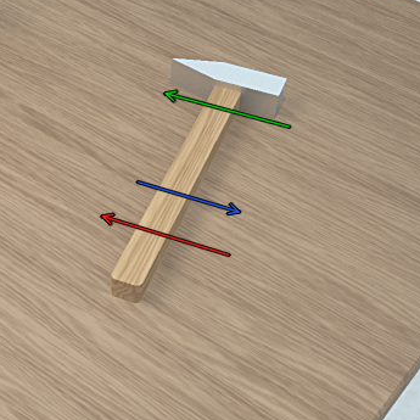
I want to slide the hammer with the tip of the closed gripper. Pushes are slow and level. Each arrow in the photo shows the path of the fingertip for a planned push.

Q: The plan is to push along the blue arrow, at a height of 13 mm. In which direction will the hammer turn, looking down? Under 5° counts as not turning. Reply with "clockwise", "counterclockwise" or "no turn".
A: counterclockwise
